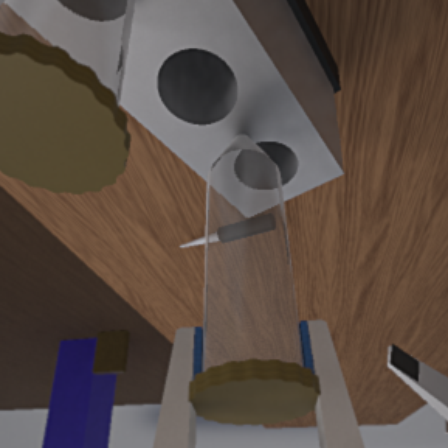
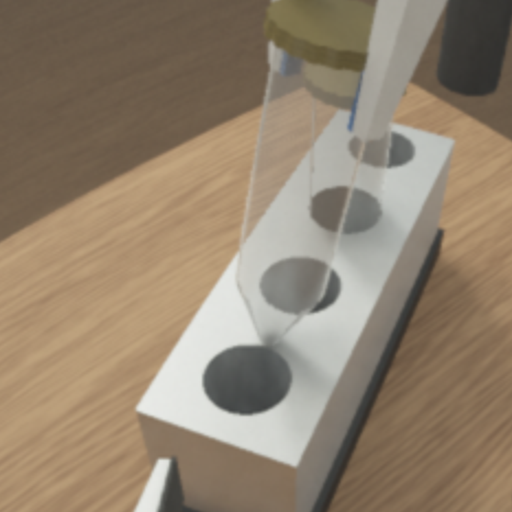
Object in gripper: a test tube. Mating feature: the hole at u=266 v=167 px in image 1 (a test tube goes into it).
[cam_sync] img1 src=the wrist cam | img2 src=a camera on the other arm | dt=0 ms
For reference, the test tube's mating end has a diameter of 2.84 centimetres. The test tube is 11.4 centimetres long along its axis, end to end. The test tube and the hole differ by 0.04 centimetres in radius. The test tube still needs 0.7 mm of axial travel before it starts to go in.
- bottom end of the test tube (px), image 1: [242, 142]
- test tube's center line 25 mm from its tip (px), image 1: [243, 182]
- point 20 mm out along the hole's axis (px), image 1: [267, 203]
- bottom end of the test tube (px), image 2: [268, 337]
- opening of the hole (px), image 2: [246, 378]
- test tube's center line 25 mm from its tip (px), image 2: [280, 282]
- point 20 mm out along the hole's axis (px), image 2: [244, 338]
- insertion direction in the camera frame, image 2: [-0.06, 0.54, 0.84]
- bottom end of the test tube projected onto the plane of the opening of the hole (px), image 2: [269, 338]
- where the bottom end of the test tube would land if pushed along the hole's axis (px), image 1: [242, 140]
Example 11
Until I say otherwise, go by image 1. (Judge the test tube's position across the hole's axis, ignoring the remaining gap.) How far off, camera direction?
15.1 mm too close to the camera.
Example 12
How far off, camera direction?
15.1 mm too close to the camera.
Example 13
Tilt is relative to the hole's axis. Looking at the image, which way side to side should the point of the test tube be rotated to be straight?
Right
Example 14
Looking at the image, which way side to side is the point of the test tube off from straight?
Left
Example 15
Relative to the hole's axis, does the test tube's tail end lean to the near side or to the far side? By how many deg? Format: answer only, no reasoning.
near side, 9°
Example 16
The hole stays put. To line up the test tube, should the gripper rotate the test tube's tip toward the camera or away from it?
Rotate the tip 9° toward the camera.
